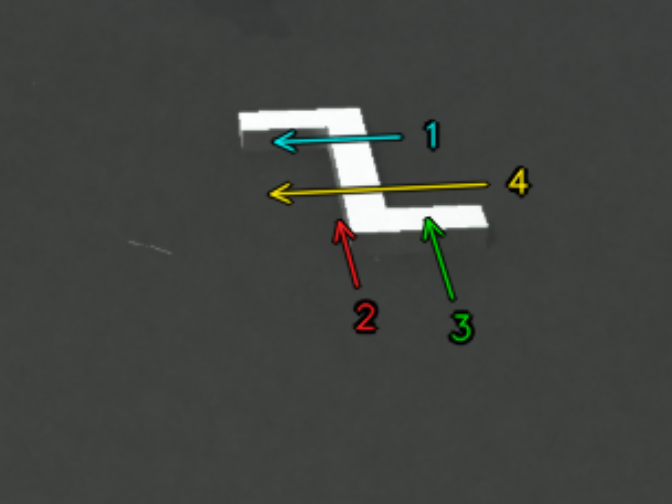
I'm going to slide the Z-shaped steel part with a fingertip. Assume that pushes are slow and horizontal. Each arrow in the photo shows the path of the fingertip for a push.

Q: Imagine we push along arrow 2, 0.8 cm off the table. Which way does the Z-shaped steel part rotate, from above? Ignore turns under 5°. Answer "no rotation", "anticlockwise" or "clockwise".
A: no rotation
